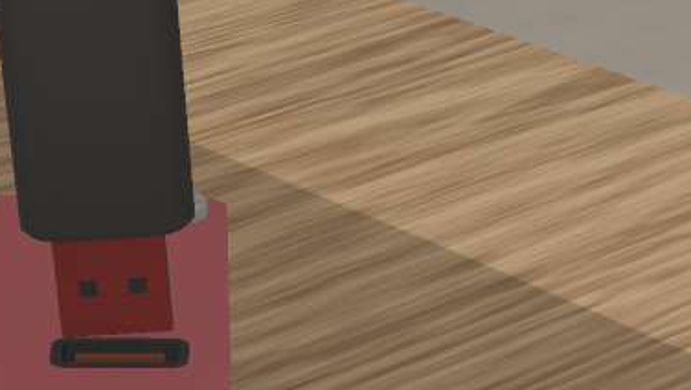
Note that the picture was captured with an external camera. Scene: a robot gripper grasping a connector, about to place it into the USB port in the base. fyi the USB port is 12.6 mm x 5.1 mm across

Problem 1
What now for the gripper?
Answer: Swing the connector's top 4° right, pivoting on its leading end. Then push it straight in.
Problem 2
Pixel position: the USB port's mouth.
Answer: (119, 352)
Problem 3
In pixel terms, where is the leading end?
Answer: (118, 326)
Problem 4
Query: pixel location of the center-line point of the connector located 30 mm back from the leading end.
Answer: (92, 62)
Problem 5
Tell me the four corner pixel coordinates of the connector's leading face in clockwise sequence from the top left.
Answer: (63, 321), (174, 314), (174, 331), (61, 338)
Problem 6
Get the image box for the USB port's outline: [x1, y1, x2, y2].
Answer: [60, 342, 178, 363]
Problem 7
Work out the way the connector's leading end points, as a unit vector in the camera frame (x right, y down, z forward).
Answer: [0.03, 0.88, 0.47]
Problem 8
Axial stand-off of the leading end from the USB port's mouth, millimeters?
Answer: 3.2 mm
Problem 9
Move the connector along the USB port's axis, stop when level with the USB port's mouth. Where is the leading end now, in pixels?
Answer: (119, 353)
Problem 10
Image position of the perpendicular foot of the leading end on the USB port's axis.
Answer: (119, 326)
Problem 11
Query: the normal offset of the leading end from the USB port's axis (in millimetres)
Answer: 0.1 mm
